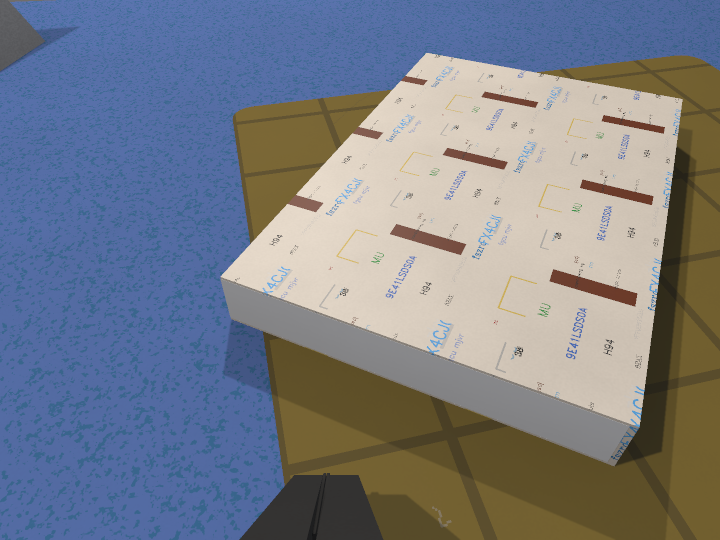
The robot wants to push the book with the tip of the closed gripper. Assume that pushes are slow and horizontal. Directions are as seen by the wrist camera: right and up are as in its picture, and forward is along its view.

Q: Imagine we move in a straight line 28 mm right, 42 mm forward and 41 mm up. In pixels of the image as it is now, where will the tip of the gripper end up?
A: [421, 314]

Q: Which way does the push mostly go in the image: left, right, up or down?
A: up

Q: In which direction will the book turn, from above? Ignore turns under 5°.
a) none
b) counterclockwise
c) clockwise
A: a
